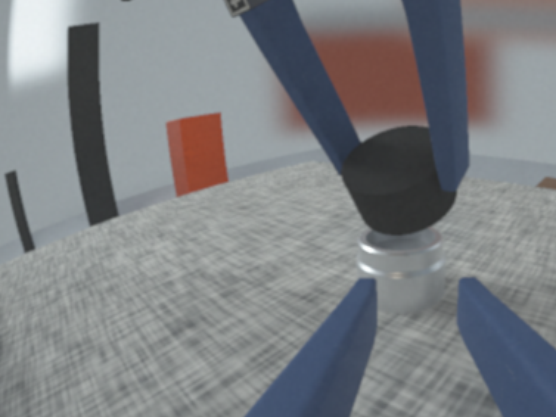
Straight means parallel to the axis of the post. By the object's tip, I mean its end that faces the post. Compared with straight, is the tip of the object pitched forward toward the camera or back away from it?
The tip is pitched back away from the camera.

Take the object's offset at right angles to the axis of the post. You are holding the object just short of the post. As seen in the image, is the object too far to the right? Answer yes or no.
Yes

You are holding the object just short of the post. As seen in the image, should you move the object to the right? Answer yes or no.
No

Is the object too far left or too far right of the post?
right

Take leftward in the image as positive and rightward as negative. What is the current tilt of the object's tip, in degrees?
-14.6°

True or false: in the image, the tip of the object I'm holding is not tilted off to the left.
True

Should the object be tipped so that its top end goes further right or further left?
right
